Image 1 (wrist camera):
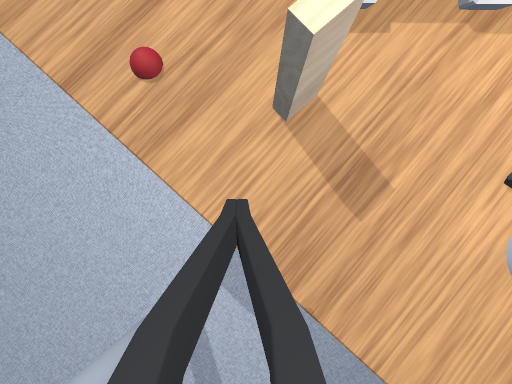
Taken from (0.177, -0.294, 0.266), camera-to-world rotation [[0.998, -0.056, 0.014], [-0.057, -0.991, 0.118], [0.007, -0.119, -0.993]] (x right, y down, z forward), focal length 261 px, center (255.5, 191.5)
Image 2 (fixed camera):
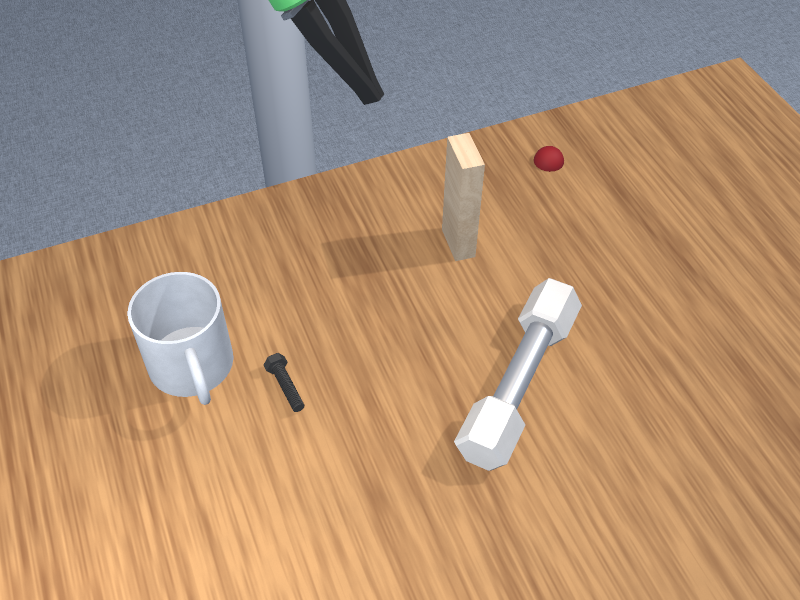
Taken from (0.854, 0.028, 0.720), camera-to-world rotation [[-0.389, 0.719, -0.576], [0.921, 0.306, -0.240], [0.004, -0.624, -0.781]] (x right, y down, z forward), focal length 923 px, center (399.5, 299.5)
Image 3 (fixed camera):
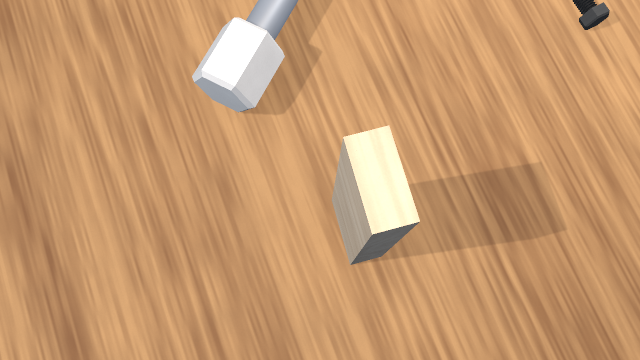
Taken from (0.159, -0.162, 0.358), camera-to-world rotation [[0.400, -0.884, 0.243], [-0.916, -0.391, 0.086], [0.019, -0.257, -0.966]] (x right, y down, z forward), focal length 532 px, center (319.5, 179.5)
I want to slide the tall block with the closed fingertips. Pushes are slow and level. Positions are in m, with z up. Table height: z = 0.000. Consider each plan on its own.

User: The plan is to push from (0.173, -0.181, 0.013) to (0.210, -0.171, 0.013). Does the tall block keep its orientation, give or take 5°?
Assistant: Yes

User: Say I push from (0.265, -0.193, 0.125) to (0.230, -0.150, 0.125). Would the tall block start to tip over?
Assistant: Yes

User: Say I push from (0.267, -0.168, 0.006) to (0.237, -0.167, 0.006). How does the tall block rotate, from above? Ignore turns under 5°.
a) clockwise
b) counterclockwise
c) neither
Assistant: b

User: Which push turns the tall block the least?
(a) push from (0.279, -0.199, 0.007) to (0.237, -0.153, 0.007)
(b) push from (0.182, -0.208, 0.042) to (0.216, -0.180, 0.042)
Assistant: (b)
